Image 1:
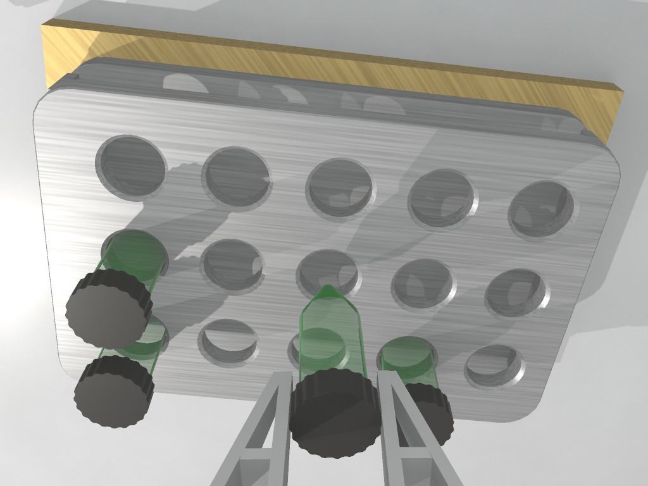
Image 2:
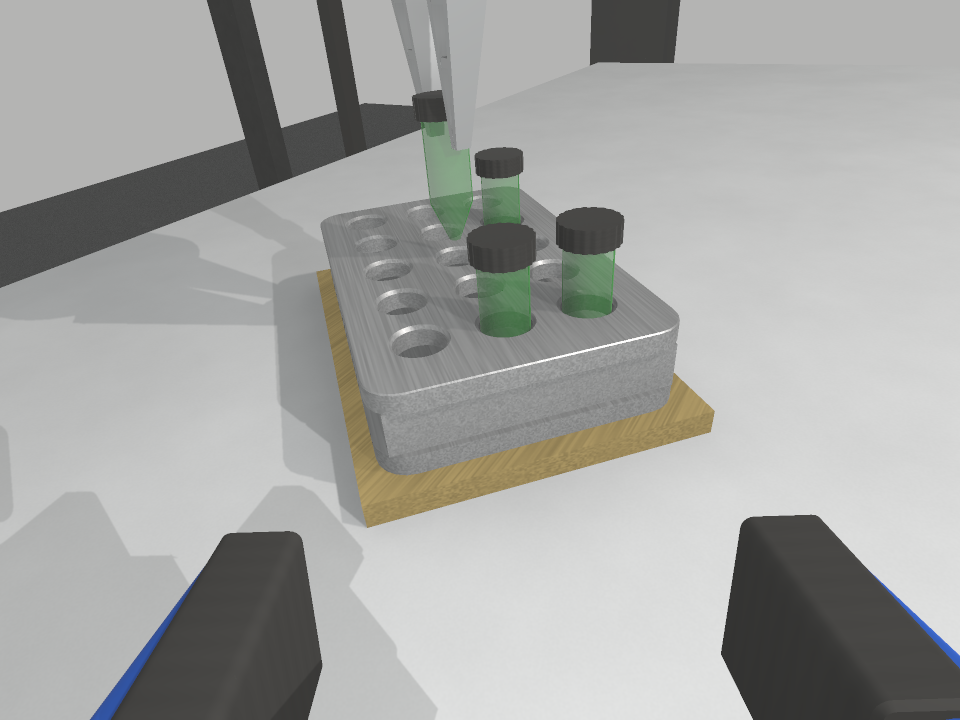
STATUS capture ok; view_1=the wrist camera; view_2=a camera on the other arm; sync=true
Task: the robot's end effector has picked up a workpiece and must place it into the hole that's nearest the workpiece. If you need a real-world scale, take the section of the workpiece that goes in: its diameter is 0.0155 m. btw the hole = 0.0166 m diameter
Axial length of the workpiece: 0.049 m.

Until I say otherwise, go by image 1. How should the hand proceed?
It's lined up and straight, so push it straight in.
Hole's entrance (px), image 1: (328, 277)
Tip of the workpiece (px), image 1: (328, 290)
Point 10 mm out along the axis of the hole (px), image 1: (328, 297)
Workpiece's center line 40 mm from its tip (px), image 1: (334, 394)
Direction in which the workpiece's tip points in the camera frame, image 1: [-0.03, -0.51, 0.86]
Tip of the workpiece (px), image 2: (455, 238)
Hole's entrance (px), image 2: (457, 255)
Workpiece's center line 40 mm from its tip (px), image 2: (444, 124)
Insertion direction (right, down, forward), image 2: [0.08, 0.83, 0.56]
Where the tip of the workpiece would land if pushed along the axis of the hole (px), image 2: (457, 256)
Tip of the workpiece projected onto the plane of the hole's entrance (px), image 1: (328, 276)
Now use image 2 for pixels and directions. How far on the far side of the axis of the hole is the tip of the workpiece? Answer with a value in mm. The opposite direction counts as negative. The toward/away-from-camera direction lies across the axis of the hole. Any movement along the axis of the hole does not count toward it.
-0.4
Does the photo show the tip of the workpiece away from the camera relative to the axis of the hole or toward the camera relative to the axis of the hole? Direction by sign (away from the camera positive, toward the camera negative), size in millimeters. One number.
-0.4
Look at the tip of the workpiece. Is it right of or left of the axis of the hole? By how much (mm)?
Left, 0.3 mm
